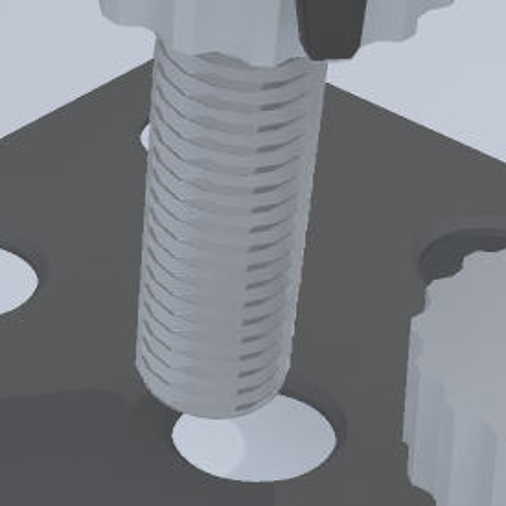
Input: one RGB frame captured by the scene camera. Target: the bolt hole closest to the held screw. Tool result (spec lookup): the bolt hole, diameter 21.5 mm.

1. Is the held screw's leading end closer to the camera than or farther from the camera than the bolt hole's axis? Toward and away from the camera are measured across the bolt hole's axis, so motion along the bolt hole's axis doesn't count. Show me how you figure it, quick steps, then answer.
Tip at (212, 365), bolt hole at (254, 424)
Gap along the axis ≈ 6.7 mm
Pushed straight in, it lands at (211, 407)
Its miss has a component of 15.5 px farther from the camera
Scale that way ≈ 4.55 px/mm
Offset = 15.5 / 4.55 = 3.4 mm
Final answer: Farther
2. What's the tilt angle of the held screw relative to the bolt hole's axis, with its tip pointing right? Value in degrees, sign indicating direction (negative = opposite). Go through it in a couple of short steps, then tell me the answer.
Tip at (212, 365)
50 mm back along its center line: (239, 72)
If it were straight, that would be at (216, 13)
The difference has a component of 24.9 px right
At about 8.71 px/mm, that's 24.9 / 8.71 = 2.9 mm
Its back end leans asin(2.9 / 50) = 3° that way, so its tip points left
Final answer: -3
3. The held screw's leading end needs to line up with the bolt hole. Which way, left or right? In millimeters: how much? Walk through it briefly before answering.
Tip at (212, 365), bolt hole at (254, 424)
Gap along the axis ≈ 6.7 mm
Pushed straight in, it lands at (211, 407)
Its miss has a component of 43.5 px left
Scale that way ≈ 7.71 px/mm
Offset = 43.5 / 7.71 = 5.6 mm
Final answer: Right, 5.6 mm
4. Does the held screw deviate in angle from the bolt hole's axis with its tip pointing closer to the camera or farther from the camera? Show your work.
If it were straight, the held screw would be seen about 55° from end-on
It's seen about 42° from end-on
Its back end leans 55 - 42 = 13° closer to the camera, so its tip points farther from the camera
Final answer: Farther
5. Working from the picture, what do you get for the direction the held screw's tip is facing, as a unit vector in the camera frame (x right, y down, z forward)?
[-0.16, 0.58, 0.80]
